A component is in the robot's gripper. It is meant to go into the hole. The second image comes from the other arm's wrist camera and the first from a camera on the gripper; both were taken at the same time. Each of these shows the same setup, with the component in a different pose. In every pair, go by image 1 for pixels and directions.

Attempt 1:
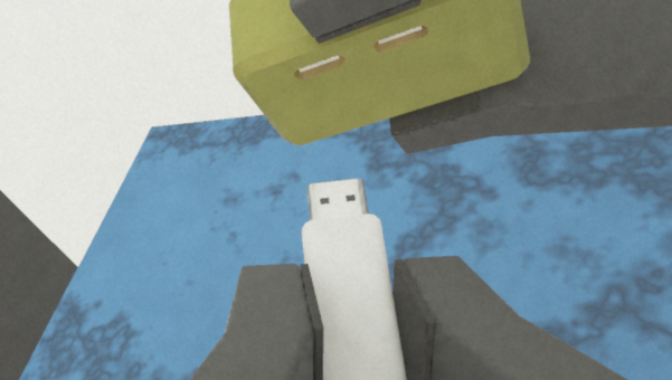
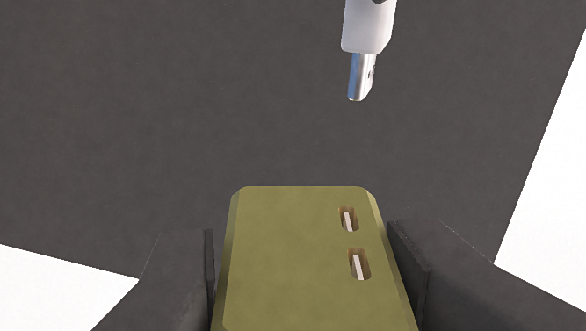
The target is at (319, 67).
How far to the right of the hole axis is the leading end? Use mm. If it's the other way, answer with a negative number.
0.0

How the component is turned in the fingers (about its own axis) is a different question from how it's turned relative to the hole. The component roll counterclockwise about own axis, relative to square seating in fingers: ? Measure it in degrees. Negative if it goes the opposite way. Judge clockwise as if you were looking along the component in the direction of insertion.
6.5

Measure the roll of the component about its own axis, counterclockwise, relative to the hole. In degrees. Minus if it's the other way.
-18.3

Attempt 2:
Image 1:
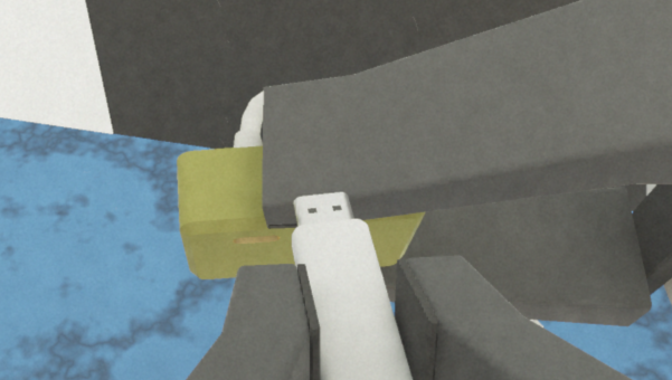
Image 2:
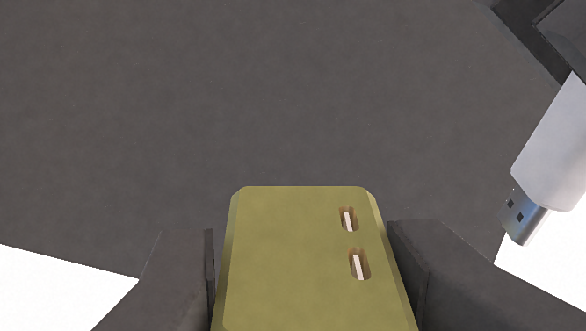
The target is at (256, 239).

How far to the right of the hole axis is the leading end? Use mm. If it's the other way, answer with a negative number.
11.2

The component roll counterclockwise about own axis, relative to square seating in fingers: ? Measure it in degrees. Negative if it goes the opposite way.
0.8

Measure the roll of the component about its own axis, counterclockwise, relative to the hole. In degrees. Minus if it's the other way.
0.0
